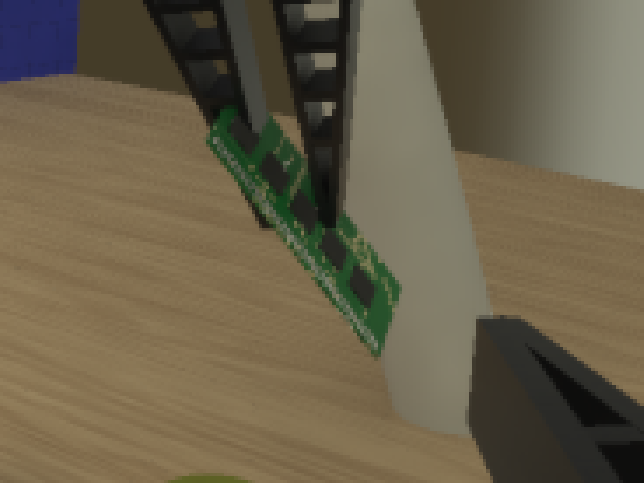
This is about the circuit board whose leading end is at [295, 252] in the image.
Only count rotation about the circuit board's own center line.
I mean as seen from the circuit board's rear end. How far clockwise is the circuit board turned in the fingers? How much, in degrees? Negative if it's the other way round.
+26

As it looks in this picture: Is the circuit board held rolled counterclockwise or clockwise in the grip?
Counterclockwise

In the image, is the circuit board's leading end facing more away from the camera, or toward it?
Toward
